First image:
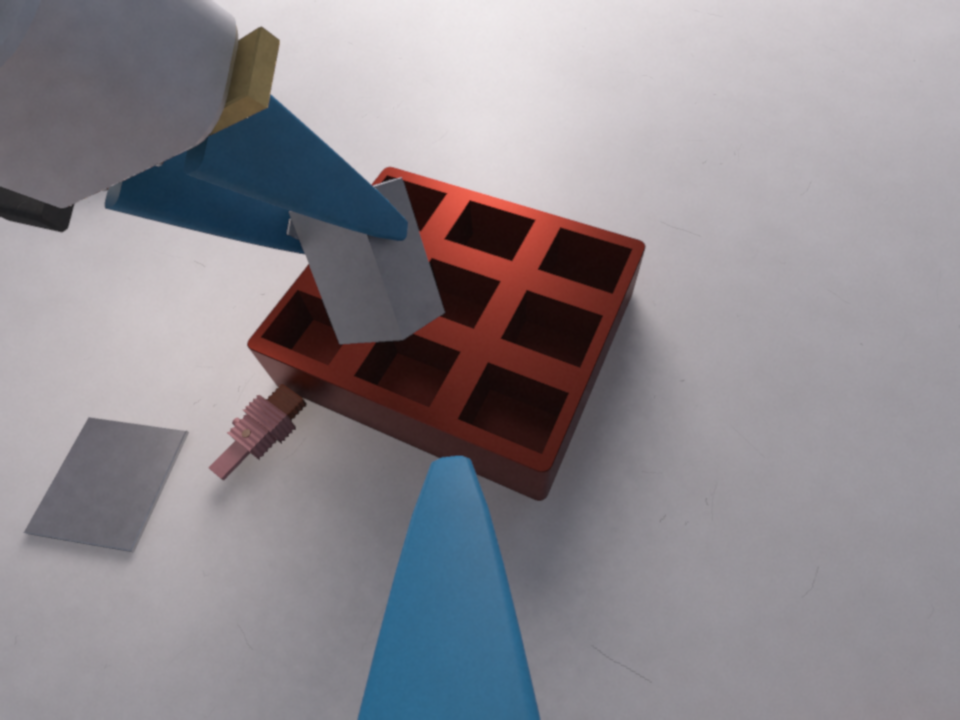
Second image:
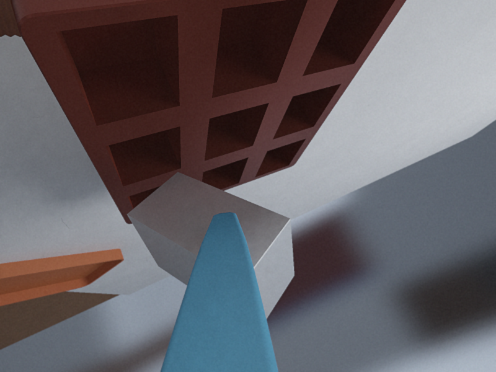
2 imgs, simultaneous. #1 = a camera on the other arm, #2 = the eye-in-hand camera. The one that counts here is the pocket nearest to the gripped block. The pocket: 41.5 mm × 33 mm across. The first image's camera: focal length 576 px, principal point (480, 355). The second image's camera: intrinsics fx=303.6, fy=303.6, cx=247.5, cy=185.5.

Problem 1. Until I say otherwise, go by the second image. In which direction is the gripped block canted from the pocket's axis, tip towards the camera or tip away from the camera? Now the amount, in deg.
away, 30°

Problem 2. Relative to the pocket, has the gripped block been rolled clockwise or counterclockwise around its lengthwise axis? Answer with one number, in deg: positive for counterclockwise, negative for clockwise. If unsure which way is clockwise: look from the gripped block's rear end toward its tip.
-1

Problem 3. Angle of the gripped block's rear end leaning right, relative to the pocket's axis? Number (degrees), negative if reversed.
29
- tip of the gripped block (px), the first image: (392, 328)
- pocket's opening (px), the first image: (407, 363)
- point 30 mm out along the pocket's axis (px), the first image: (396, 329)
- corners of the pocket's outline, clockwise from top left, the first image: (387, 323), (460, 351), (429, 407), (353, 376)
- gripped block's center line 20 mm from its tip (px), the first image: (377, 285)
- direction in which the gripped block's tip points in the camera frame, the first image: [0.27, 0.91, 0.32]
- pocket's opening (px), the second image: (149, 159)
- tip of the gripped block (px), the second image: (167, 220)
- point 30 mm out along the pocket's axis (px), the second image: (169, 211)
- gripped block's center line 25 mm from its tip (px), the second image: (206, 241)
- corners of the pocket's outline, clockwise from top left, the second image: (105, 146), (180, 126), (181, 168), (123, 186)
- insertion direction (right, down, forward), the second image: [-0.42, -0.85, 0.31]
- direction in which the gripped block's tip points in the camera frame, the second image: [-0.81, -0.31, 0.50]
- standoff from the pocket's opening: 33.8 mm
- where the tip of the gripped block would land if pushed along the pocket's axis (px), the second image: (144, 160)
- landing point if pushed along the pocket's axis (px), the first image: (405, 368)
